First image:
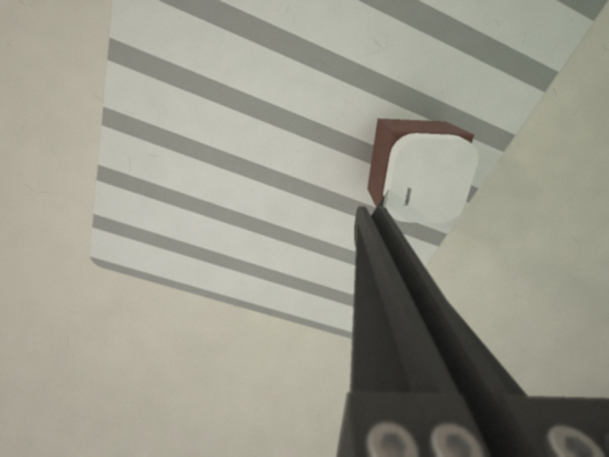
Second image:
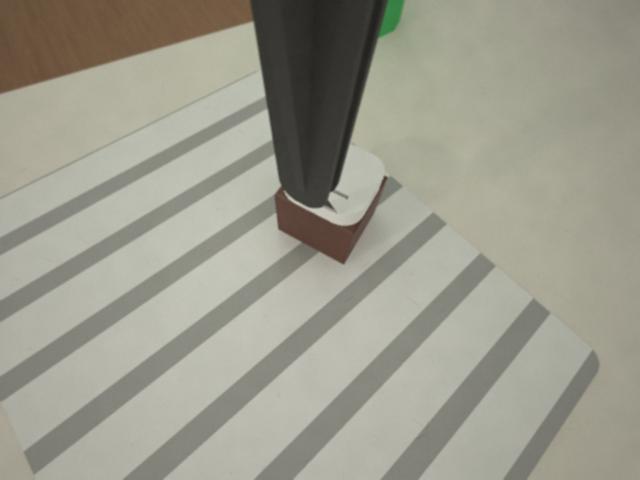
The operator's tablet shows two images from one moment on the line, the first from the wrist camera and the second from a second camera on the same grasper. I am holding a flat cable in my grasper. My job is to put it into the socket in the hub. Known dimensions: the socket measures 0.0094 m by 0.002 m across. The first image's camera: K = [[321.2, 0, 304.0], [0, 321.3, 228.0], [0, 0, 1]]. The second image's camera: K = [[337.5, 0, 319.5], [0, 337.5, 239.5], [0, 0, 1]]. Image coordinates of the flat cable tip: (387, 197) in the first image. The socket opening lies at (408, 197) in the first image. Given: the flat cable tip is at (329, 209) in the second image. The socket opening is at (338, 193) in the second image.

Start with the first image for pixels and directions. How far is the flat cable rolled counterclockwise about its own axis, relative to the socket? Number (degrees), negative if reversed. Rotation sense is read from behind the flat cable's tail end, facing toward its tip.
0.0
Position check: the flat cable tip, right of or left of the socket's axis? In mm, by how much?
Left, 10.4 mm
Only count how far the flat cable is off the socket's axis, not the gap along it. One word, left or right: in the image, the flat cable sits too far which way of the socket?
left
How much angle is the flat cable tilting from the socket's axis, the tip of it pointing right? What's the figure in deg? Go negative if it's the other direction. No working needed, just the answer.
24.3
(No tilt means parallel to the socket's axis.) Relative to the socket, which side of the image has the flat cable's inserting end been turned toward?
Right
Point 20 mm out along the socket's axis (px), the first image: (421, 214)
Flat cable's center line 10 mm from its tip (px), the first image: (383, 204)
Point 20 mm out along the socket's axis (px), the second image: (344, 164)
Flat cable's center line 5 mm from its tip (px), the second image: (327, 207)
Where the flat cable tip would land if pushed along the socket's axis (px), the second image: (329, 210)
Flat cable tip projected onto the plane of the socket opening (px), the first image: (387, 197)
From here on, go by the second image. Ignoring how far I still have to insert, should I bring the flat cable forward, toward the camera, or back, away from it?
I should bring it back.
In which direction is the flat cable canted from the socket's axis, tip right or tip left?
Right
